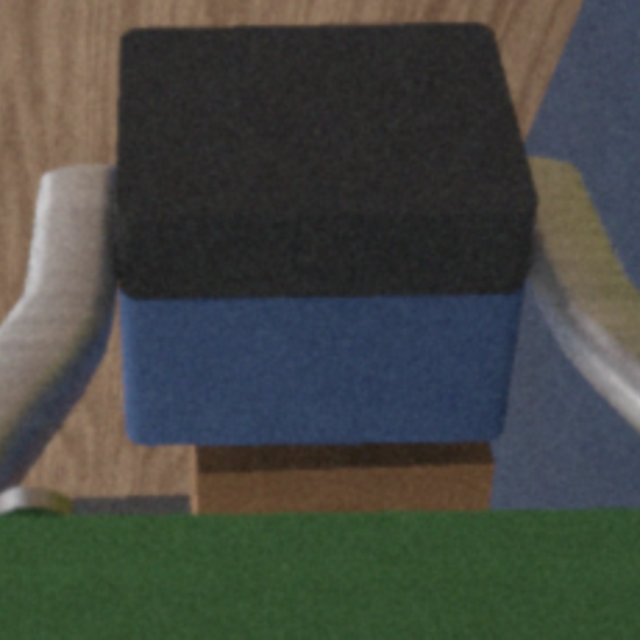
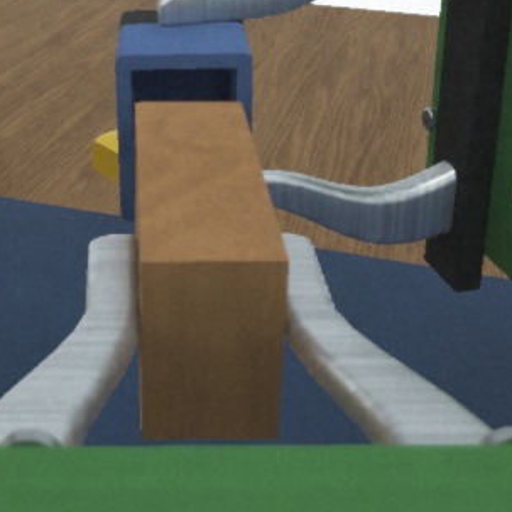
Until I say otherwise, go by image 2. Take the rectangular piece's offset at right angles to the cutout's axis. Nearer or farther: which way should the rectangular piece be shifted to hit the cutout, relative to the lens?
Nearer

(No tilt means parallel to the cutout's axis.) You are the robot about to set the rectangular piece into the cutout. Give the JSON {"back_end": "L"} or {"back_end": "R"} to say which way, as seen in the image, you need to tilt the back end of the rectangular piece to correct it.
{"back_end": "L"}
